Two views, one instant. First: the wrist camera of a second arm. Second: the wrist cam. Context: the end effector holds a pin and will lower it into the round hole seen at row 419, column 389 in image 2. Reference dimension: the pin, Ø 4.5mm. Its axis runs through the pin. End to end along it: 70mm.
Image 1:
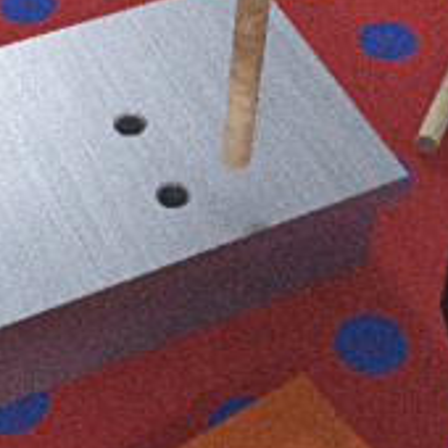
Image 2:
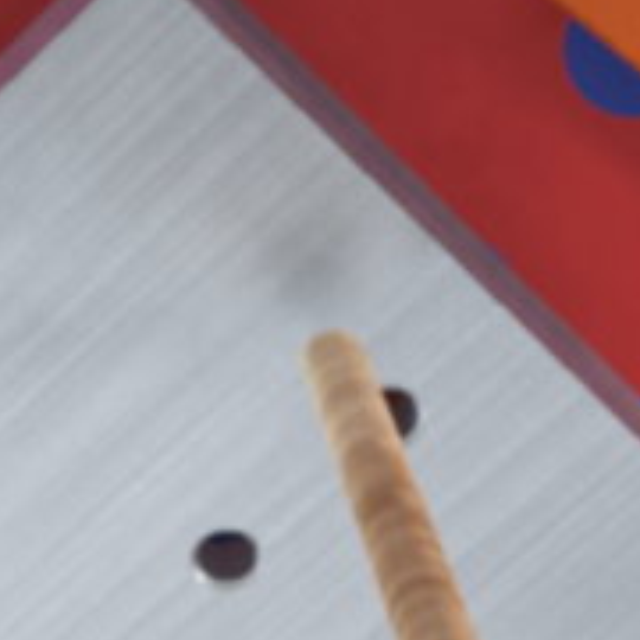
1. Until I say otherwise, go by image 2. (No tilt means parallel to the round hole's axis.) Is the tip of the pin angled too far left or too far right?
Too far left

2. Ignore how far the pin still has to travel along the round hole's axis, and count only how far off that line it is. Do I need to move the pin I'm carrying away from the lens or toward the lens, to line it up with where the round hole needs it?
I need to move it away from the lens.

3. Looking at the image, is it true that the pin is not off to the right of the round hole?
Yes

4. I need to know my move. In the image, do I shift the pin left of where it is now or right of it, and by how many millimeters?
Right of it, 3 mm

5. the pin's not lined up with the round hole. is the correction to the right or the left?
to the right

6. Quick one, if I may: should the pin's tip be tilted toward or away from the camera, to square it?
Toward
